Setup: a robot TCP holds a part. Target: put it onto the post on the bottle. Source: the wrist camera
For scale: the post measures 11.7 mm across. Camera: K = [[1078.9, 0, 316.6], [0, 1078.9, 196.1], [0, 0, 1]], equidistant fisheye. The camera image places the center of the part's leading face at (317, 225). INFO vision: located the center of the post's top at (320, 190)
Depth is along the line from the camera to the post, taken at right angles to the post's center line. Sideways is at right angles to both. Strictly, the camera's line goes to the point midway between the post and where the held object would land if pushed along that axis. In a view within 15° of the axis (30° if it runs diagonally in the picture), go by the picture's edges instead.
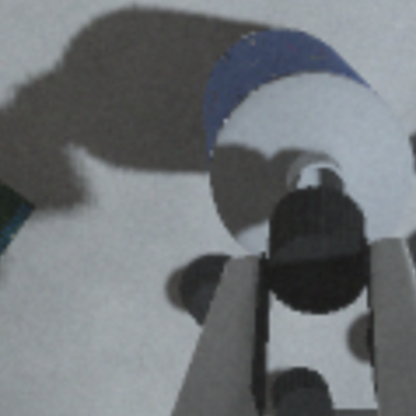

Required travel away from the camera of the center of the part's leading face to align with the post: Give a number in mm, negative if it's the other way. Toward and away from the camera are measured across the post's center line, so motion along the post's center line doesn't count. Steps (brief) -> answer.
Leading end at (317, 225), post at (320, 190)
Gap along the axis ≈ 14.1 mm
Pushed straight on, it lands at (308, 204)
Its miss has a component of 7.9 px away from the camera
Scale that way ≈ 4.85 px/mm
Offset = 7.9 / 4.85 = 1.6 mm
Answer: -1.6
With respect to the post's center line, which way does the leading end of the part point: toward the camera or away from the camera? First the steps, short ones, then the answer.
Leading end at (317, 225)
10 mm back along its center line: (317, 257)
If it were straight, that would be at (324, 241)
The difference has a component of 13.2 px away from the camera
At about 5.33 px/mm, that's 13.2 / 5.33 = 2.5 mm
Its tail end leans asin(2.5 / 10) = 14° that way, so its leading end points toward the camera
Answer: Toward
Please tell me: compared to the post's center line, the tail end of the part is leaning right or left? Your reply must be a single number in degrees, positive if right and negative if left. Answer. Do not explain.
-13
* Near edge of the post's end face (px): (309, 164)
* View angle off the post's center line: 17 deg
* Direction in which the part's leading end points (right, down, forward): [0.00, -0.56, 0.83]
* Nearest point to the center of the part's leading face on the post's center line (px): (329, 210)
